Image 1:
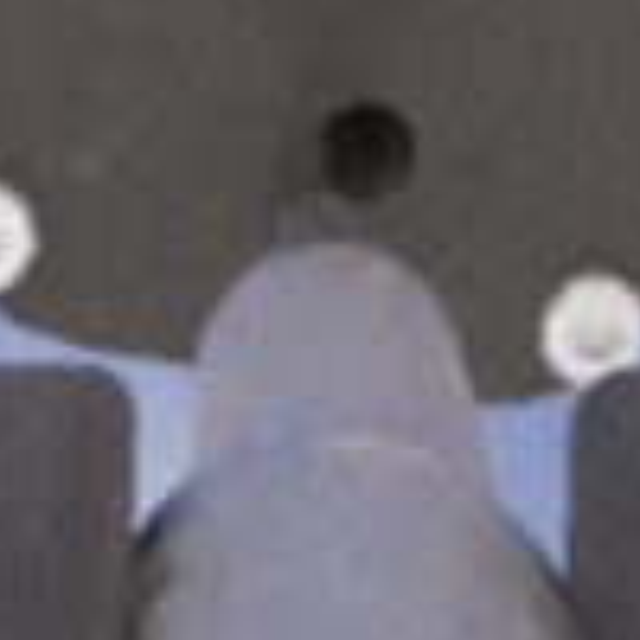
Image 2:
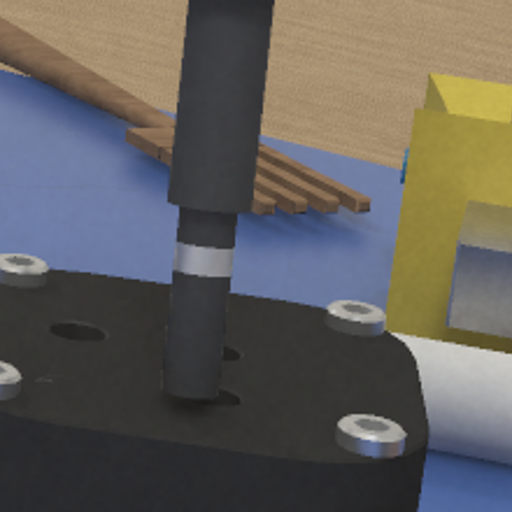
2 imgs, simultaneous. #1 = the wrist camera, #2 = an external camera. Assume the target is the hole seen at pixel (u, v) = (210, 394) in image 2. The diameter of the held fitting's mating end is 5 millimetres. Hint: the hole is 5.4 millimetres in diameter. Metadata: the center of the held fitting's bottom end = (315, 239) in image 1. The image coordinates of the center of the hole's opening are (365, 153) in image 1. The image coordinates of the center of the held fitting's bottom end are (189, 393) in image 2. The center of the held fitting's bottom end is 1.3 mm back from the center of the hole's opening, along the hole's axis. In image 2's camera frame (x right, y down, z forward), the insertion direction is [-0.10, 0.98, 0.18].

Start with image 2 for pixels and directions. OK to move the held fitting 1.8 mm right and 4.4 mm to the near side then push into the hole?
Not yet. That move goes the wrong way. Tilt the held fitting's back end 9° to the near side, pivoting on its tip. Shift the held fitting 1.8 mm right and 4.4 mm to the far side. Then slide it straight in.
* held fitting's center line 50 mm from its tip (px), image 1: (336, 470)
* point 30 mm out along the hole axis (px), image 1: (382, 363)
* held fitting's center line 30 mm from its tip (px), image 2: (226, 44)
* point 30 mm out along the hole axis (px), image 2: (254, 60)
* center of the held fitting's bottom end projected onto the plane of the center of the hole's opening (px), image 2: (187, 407)
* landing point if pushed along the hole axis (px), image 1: (315, 231)
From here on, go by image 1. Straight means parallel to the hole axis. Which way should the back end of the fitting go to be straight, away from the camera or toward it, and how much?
Away from the camera, 9 degrees.
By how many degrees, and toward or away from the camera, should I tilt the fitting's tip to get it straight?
9 degrees, toward the camera.
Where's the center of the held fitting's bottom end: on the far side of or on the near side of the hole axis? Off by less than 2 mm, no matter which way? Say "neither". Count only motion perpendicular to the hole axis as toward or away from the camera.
far side
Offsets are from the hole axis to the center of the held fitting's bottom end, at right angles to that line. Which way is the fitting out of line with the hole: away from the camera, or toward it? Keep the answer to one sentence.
It is out of line away from the camera.
